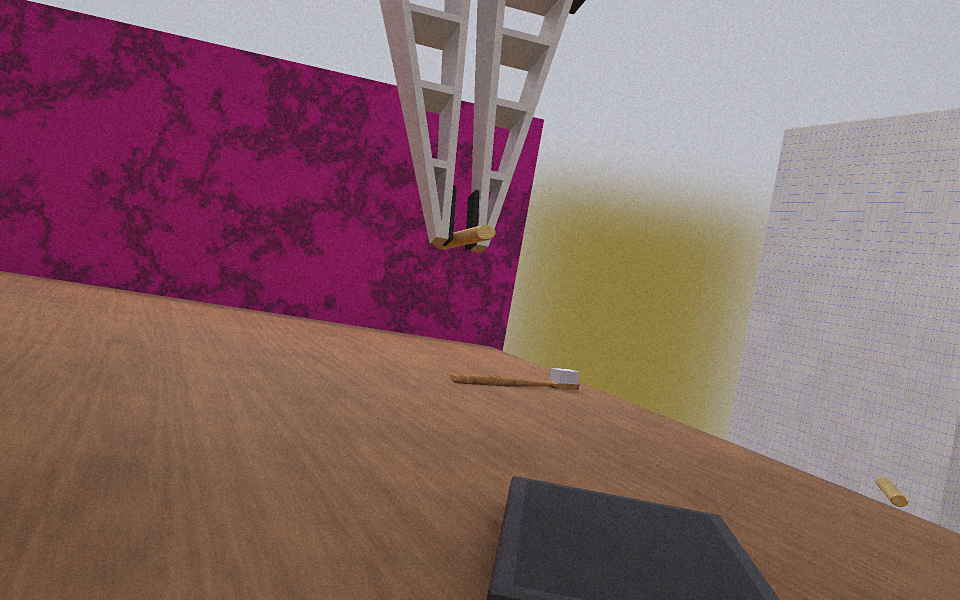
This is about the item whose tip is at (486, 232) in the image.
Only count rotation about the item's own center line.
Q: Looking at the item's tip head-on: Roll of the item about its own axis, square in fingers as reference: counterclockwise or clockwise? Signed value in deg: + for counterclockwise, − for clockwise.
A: 12
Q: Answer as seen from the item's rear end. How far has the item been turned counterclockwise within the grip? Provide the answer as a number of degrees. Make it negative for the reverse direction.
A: -12
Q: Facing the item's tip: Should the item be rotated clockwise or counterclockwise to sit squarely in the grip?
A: clockwise
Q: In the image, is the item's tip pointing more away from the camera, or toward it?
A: toward
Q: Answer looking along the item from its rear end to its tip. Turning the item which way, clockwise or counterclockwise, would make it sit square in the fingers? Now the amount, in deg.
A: counterclockwise, 12°
